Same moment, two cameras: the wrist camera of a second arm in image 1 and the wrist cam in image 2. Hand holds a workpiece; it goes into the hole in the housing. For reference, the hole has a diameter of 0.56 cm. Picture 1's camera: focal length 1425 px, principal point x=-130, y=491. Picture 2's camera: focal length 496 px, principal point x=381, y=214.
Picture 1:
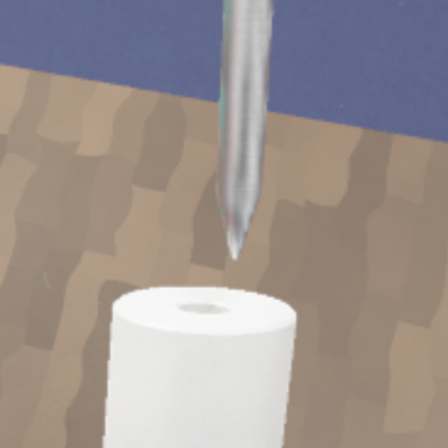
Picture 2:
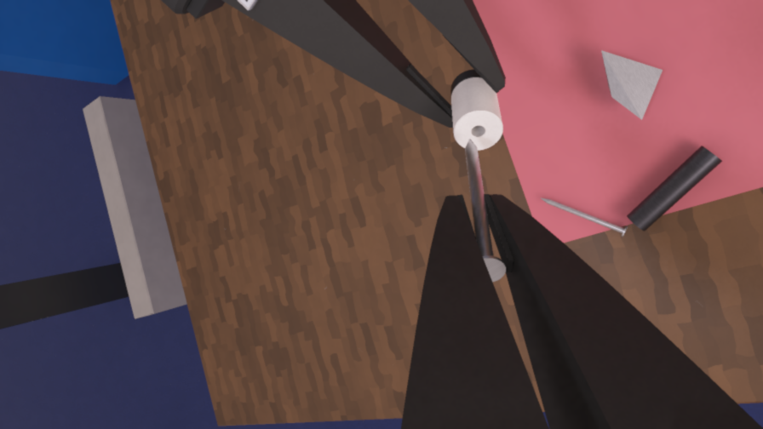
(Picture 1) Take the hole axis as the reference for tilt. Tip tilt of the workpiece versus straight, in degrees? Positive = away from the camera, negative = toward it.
+4°
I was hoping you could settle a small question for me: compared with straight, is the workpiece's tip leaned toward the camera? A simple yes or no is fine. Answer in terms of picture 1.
No
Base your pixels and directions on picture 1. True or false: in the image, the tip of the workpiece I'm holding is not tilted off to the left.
True
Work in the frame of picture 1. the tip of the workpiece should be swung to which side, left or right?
left
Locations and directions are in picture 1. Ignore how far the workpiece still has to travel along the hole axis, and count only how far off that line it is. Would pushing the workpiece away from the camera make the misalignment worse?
No
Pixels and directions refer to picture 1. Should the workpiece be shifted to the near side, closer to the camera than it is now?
No
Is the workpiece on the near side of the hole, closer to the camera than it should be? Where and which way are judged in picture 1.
Yes
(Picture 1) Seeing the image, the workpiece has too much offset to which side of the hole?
The right
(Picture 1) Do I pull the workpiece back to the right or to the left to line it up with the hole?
left
